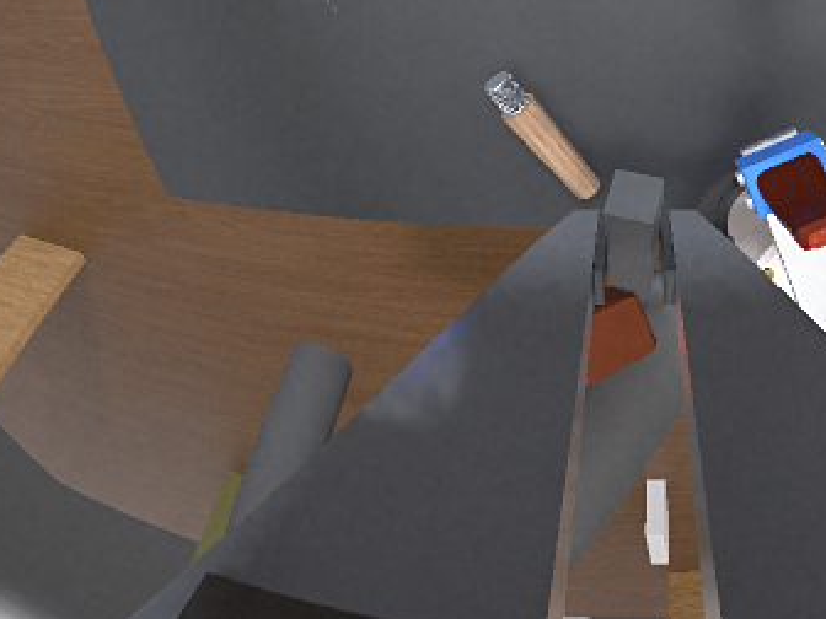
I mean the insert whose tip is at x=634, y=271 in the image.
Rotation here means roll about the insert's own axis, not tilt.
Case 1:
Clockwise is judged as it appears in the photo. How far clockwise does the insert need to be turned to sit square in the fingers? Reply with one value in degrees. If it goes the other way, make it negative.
-14
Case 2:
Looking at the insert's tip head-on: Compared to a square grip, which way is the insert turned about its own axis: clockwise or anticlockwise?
Anticlockwise
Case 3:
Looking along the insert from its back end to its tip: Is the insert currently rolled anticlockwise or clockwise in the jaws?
Clockwise
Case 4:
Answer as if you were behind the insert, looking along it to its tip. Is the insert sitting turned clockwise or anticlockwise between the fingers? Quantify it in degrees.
Clockwise, 14°
